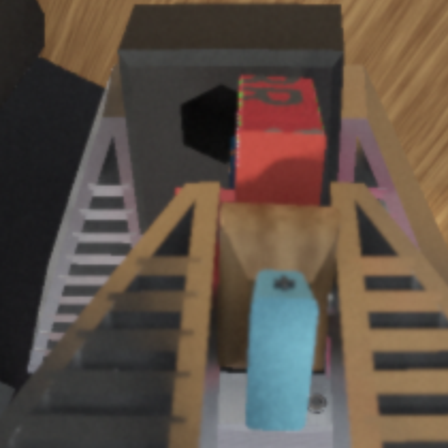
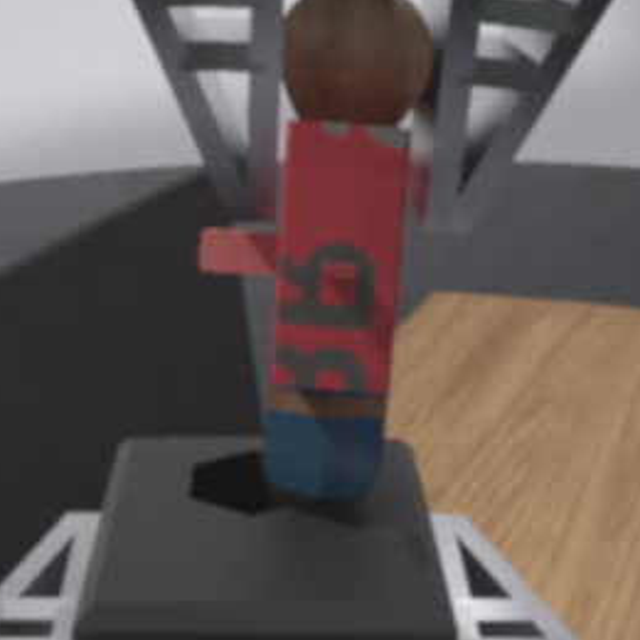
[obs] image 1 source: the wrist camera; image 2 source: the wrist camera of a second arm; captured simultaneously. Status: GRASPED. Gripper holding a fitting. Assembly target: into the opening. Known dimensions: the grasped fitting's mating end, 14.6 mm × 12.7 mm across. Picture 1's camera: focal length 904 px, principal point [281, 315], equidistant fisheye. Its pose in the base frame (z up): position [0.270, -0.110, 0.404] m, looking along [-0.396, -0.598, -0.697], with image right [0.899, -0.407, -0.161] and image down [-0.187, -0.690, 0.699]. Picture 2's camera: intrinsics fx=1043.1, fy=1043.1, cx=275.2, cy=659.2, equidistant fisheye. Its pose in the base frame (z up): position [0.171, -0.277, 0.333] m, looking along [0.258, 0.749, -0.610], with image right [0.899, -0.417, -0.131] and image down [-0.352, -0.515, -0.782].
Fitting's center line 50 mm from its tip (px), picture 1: [276, 303]
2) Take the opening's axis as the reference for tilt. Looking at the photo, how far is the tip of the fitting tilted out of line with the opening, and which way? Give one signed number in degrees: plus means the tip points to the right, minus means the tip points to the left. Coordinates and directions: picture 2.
-3°
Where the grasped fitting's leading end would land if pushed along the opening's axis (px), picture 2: [320, 500]
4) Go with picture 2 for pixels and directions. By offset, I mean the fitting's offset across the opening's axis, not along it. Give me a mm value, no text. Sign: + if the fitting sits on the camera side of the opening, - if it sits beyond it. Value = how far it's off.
4.3
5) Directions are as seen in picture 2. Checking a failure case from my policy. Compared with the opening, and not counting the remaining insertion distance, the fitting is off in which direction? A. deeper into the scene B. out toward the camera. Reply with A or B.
B
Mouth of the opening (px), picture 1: [223, 125]
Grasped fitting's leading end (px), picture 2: [320, 484]
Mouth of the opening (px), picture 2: [252, 480]
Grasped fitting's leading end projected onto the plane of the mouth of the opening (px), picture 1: [267, 146]
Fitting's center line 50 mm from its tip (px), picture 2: [354, 32]
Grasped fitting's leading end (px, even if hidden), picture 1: [267, 153]
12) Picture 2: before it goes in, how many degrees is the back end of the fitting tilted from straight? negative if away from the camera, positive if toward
-13°
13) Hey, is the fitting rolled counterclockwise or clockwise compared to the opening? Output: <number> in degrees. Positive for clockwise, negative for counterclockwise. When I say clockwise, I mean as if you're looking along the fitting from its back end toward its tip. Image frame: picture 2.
+4
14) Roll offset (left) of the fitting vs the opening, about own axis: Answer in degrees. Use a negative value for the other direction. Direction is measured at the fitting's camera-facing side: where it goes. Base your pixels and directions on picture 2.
+4
